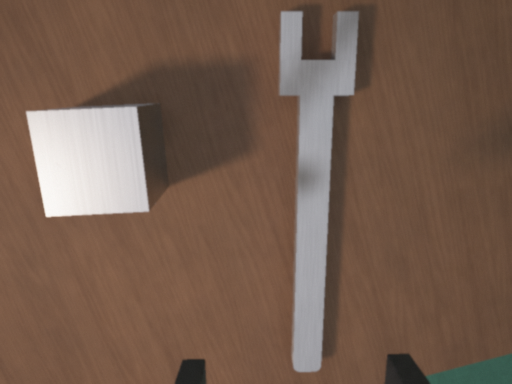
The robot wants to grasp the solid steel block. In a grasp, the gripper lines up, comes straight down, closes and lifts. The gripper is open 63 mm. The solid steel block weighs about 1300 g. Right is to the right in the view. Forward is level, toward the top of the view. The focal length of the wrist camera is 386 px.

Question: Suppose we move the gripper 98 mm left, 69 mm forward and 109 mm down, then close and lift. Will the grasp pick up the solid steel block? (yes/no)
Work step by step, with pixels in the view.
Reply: Open fingertips: (49, 140) and (160, 138)
Their height above the table: 32 mm
Way in: clear.
The fingers overlap it by 24 mm from their tips.
Width at the pads: 55 mm
Once gripped, the pads press on it head-on.
Weight: about 1300 g
Center of mass: (108, 154), 9 mm horizontally from the middle of where it's gripped
The pads can hold that.
Answer: yes
